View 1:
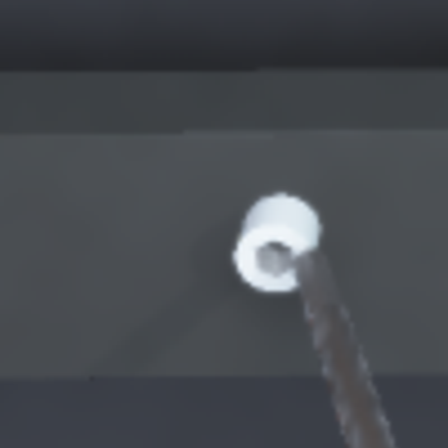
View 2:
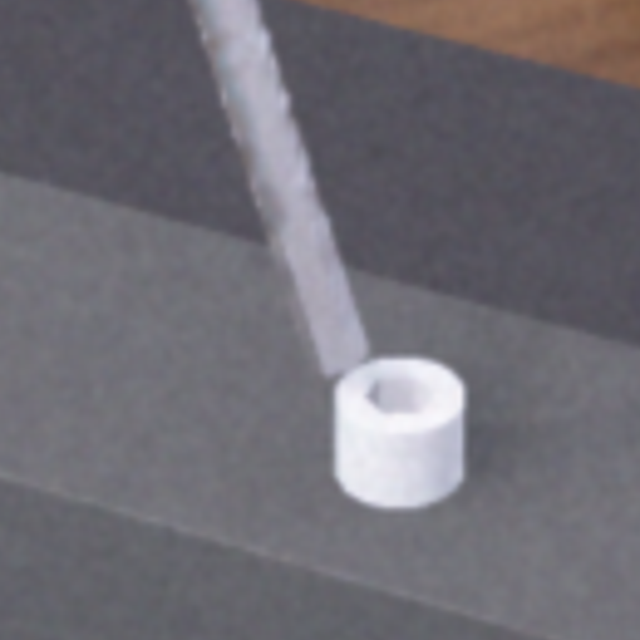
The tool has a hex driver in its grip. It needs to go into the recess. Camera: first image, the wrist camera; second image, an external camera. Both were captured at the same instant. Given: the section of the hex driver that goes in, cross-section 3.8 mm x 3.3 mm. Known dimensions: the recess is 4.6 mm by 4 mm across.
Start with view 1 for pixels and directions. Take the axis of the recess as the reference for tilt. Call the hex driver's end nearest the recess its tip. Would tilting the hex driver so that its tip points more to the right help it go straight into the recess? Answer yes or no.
yes
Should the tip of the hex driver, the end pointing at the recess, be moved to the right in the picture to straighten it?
Yes
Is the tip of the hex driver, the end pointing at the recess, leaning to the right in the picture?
No
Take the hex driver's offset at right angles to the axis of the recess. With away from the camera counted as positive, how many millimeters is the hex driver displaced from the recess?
-1.6 mm
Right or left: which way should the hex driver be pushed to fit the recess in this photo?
It should be pushed to the left.
